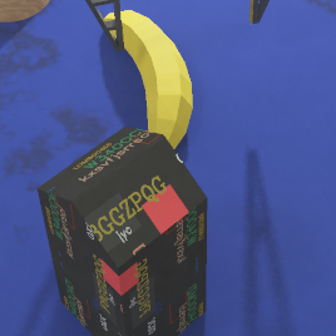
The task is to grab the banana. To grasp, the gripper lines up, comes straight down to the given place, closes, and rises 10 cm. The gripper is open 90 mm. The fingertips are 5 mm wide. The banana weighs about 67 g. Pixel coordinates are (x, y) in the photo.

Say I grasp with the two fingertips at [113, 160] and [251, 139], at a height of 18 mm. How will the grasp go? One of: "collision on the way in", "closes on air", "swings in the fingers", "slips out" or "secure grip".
closes on air
